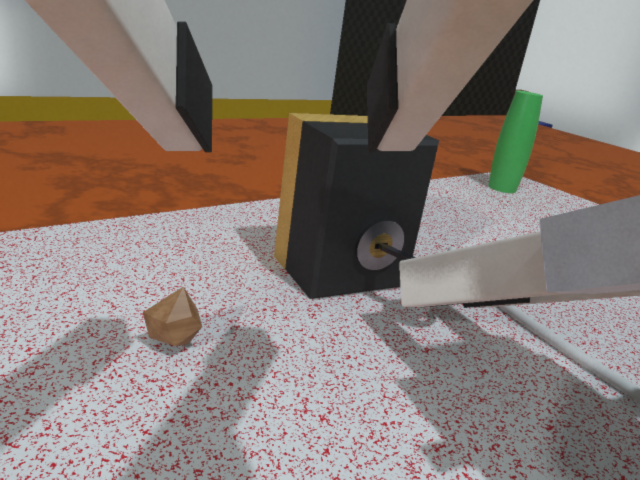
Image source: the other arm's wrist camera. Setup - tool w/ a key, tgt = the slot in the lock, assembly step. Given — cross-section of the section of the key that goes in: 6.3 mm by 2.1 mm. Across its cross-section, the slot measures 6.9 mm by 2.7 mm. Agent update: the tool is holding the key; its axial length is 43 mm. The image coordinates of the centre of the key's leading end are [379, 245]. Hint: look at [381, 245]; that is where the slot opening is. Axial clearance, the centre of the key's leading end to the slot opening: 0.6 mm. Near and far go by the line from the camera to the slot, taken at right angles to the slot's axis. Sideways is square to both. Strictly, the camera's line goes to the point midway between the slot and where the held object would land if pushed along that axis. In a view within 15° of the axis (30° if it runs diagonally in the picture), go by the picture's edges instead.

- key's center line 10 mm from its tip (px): [398, 253]
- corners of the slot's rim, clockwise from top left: [375, 243], [388, 242], [386, 247], [374, 249]
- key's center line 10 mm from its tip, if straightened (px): [391, 254]
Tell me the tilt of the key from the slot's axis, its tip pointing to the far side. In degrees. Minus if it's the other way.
-21.7
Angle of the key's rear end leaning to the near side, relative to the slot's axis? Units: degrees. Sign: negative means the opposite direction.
-21.7
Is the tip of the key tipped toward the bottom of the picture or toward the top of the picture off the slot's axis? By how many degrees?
13.8° down
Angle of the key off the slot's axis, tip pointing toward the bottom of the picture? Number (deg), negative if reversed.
13.8
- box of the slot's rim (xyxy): [374, 242, 388, 249]
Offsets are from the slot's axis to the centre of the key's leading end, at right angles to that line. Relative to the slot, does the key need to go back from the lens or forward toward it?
Back from the lens, 2 mm.
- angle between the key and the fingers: 39.6°
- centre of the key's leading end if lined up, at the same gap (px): [381, 246]
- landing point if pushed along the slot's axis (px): [379, 244]
